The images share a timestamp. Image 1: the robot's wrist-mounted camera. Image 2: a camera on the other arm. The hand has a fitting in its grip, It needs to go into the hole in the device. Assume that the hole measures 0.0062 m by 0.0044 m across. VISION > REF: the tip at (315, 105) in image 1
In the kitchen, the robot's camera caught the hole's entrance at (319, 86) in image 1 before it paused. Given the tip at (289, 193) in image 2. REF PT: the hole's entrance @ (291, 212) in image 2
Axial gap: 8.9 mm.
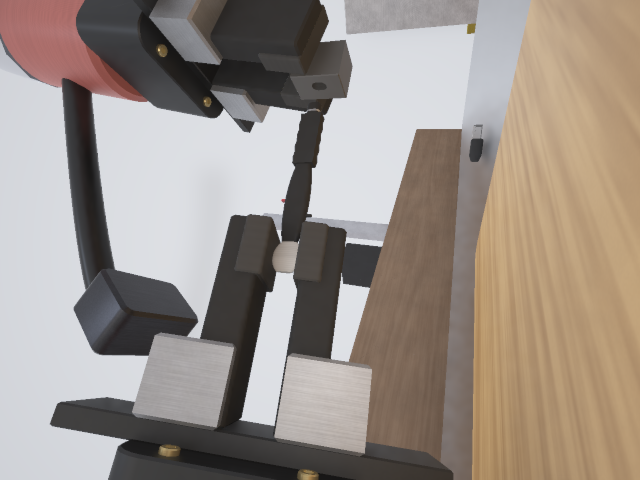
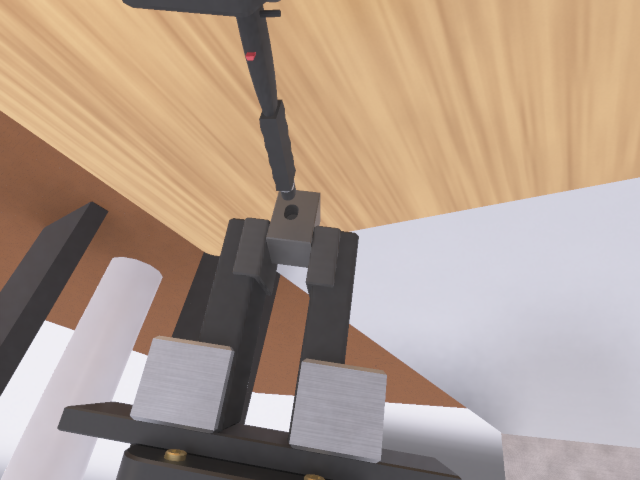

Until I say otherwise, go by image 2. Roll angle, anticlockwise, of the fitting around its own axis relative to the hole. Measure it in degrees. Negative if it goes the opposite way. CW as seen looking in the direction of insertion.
2

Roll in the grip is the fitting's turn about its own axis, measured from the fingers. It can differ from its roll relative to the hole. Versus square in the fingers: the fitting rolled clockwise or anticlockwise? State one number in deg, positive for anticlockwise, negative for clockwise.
17

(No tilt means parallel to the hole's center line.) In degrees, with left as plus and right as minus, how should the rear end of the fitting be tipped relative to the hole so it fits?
-4°

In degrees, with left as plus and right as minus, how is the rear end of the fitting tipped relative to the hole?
+4°

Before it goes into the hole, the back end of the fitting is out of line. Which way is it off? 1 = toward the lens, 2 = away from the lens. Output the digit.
2

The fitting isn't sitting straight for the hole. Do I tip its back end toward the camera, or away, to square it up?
Toward
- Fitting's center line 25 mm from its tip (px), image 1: (305, 158)
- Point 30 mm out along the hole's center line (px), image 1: (304, 153)
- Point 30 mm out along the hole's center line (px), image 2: (282, 137)
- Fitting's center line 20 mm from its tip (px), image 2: (276, 137)
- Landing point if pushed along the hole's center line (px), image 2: (291, 212)
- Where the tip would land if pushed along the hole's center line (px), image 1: (319, 86)

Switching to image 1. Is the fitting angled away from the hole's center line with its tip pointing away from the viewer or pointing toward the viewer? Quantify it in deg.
Away, 7 degrees

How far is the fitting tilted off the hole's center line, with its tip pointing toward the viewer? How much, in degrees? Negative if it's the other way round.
-7
